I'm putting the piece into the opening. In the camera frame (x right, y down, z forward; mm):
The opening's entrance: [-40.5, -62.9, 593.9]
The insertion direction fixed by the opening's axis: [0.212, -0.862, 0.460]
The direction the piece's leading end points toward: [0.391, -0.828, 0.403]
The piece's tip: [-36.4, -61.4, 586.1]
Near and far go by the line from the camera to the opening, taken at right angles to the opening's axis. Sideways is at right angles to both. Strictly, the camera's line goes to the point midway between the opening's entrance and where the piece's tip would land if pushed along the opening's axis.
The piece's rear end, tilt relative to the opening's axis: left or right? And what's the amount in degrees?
left, 10°

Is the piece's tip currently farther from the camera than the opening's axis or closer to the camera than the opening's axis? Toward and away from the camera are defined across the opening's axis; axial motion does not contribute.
closer

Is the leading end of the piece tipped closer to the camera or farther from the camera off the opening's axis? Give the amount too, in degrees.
closer, 4°

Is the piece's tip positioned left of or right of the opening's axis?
right
